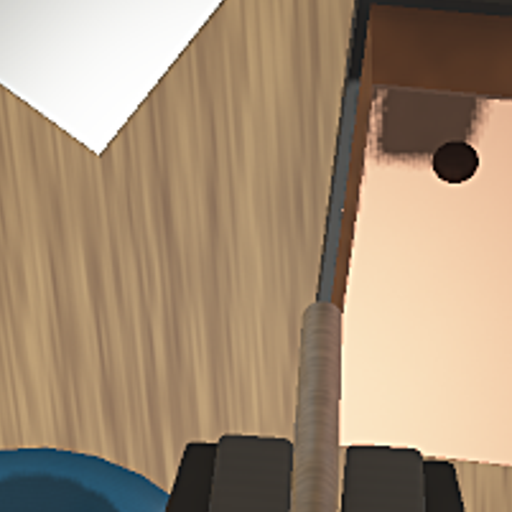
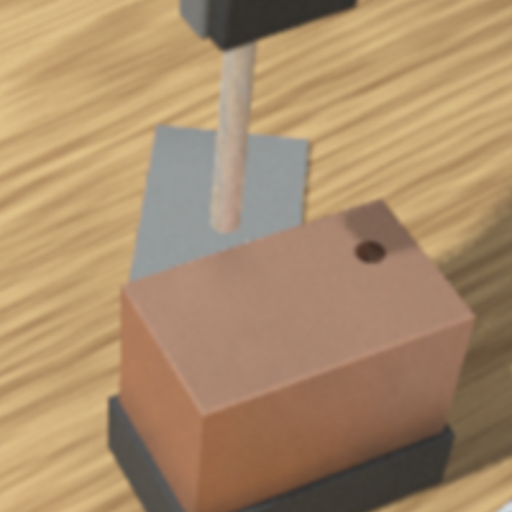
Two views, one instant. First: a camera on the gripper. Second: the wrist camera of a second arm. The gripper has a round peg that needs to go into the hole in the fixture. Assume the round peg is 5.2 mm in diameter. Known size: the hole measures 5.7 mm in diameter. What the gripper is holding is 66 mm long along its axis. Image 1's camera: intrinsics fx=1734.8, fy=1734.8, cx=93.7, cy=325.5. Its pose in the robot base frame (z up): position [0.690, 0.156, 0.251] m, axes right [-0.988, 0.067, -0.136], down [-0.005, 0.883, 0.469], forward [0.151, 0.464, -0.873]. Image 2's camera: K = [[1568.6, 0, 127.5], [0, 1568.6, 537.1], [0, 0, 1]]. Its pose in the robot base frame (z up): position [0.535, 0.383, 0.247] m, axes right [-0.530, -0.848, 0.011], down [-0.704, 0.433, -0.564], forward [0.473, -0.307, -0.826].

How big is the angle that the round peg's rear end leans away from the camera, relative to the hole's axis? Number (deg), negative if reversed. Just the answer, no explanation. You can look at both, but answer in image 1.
0
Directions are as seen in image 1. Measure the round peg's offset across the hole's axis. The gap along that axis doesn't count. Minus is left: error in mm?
-17 mm
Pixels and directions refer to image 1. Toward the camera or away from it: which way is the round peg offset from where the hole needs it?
Away
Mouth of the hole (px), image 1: [455, 162]
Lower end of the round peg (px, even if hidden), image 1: [322, 316]
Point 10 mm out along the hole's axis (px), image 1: [459, 194]
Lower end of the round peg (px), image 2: [225, 225]
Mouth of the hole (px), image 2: [370, 252]
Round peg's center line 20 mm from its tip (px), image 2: [232, 137]
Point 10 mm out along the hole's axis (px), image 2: [378, 210]
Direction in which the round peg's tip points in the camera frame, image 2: [-0.01, 0.56, 0.83]
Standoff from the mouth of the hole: 3 mm
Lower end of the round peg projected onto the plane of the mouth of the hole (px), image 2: [223, 238]
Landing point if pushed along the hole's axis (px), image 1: [322, 305]
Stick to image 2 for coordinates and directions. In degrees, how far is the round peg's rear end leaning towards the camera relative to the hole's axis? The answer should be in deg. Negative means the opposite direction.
0
